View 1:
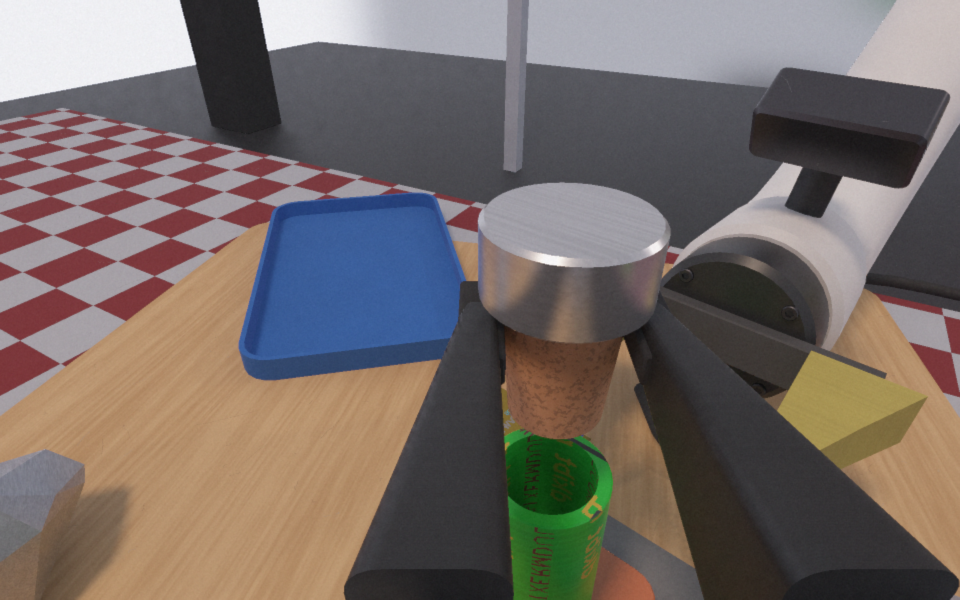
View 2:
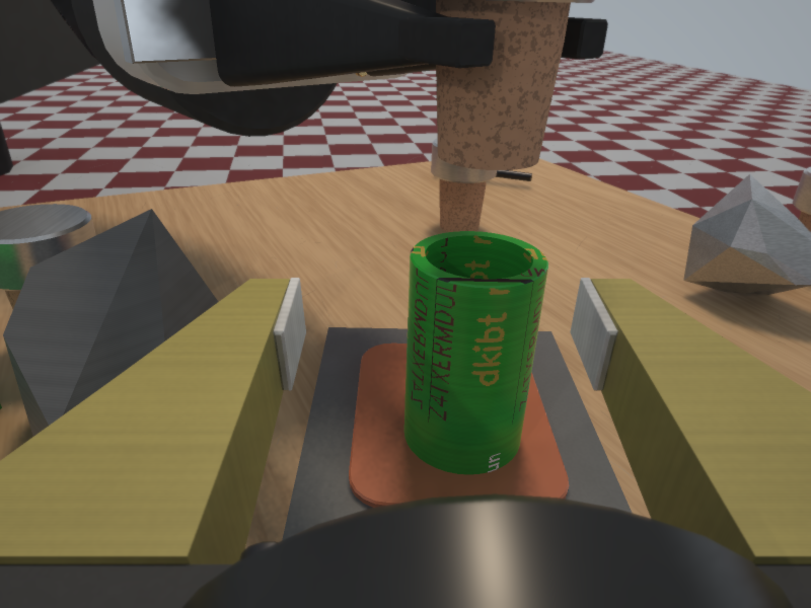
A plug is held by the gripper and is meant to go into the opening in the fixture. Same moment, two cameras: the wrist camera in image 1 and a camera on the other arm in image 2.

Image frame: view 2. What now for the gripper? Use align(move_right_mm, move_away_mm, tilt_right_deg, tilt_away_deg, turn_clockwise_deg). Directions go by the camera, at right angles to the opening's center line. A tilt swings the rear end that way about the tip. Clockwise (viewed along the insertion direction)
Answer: align(0.1, 0.0, 0, 0, 0)
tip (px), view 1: (554, 403)
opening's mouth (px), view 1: (547, 471)
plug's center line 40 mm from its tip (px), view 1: (570, 246)
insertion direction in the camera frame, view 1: [0.00, 0.84, 0.54]
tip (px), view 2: (487, 156)
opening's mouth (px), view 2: (478, 255)
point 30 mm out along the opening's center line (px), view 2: (491, 122)
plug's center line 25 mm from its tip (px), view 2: (500, 26)
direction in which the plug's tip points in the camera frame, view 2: [-0.03, 0.88, 0.48]
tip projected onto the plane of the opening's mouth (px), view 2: (478, 255)
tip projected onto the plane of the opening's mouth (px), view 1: (548, 471)
